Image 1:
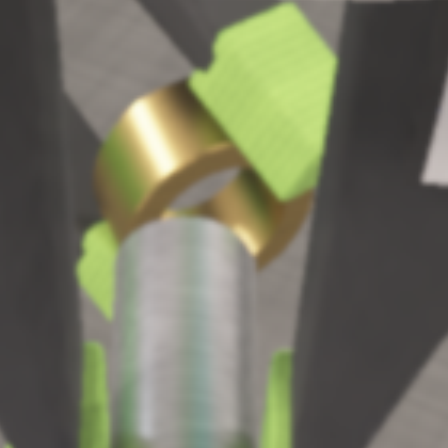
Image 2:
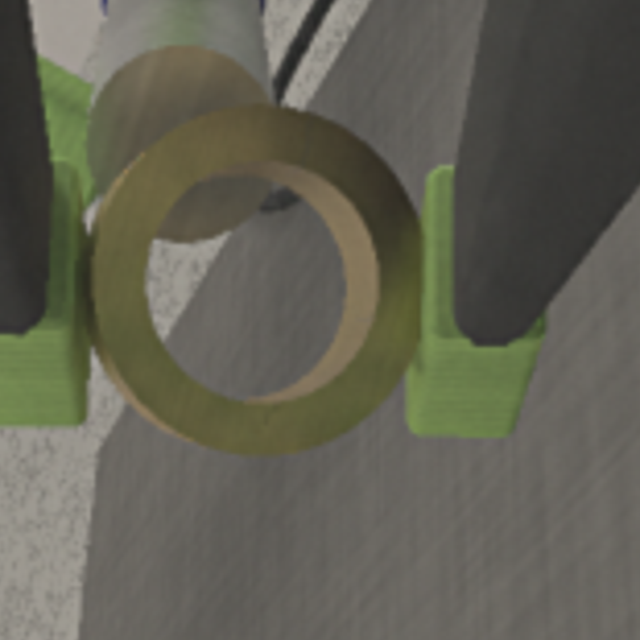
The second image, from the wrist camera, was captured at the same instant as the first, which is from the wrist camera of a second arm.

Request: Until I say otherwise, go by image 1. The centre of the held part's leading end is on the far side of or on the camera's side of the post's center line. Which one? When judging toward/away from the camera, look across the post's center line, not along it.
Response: Far side

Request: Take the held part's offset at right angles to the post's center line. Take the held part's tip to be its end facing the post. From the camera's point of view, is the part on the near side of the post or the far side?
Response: The far side.

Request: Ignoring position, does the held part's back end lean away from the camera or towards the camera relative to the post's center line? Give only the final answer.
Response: Towards

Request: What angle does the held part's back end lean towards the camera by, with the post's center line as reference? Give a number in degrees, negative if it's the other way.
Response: 3

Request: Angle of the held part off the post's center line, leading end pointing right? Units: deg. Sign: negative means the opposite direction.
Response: 22

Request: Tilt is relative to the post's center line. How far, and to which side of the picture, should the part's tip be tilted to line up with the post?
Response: 22° to the left
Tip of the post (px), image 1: (184, 270)
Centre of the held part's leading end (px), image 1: (220, 224)
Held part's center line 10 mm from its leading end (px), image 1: (188, 159)
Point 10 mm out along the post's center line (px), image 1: (185, 199)
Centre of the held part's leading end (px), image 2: (239, 288)
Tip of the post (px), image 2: (183, 146)
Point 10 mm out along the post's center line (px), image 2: (183, 183)
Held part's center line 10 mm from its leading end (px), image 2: (262, 283)
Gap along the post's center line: 13.2 mm
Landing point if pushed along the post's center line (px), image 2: (235, 233)
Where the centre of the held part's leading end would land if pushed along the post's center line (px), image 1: (220, 315)

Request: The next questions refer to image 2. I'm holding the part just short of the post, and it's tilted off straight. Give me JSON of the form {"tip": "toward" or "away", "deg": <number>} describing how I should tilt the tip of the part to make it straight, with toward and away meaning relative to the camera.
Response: {"tip": "toward", "deg": 20}

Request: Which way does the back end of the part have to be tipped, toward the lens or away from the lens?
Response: Away from the lens
